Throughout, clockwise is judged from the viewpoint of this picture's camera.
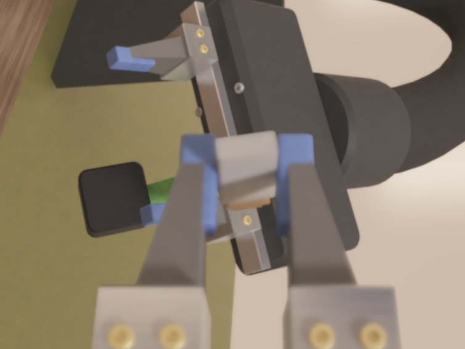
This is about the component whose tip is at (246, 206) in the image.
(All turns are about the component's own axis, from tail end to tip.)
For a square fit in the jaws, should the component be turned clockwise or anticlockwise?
clockwise
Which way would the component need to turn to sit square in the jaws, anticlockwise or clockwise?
clockwise
